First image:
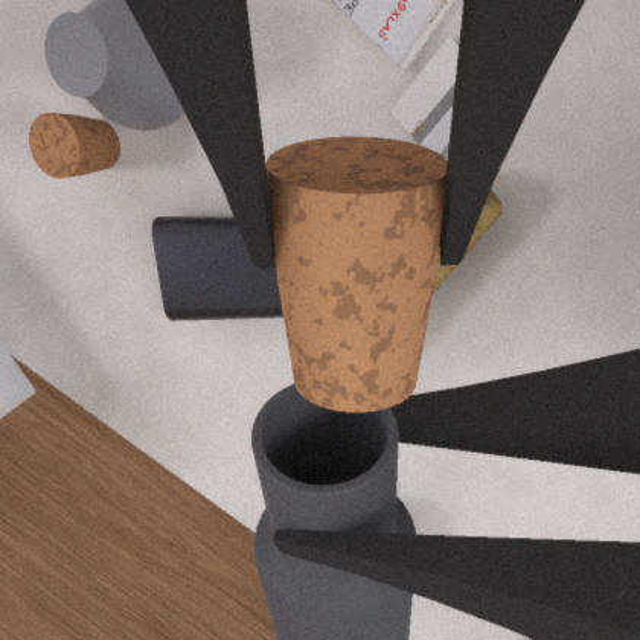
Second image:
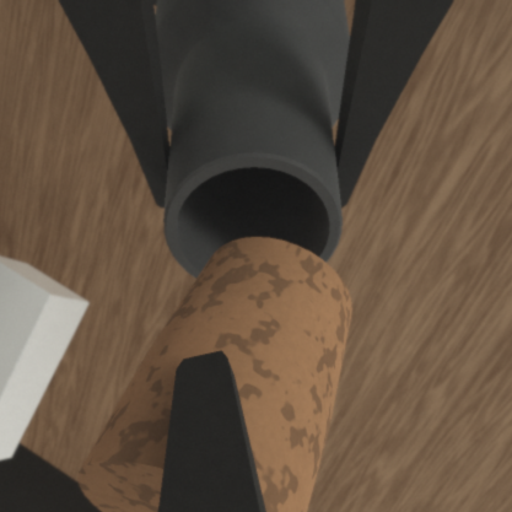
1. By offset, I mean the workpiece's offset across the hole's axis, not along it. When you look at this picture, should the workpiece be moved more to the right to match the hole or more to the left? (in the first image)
left
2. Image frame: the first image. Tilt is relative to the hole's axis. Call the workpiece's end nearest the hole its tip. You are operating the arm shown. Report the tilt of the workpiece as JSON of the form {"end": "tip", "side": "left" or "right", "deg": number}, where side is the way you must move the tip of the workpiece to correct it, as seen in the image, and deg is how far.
{"end": "tip", "side": "right", "deg": 3}
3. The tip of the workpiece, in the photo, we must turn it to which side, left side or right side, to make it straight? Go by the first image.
right
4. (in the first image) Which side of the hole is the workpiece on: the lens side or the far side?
the lens side
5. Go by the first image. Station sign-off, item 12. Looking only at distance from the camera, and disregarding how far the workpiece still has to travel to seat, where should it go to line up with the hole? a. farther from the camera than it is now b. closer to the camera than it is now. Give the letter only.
a
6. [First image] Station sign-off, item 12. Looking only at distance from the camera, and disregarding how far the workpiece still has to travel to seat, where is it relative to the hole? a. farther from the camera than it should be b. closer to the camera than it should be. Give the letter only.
b
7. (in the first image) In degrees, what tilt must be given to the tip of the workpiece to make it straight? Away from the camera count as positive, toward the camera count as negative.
+19°
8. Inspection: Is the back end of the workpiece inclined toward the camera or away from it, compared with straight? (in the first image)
The back end is inclined 19° away from the camera.
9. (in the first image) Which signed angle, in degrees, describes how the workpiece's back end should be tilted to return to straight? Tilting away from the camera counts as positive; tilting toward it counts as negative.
-19°
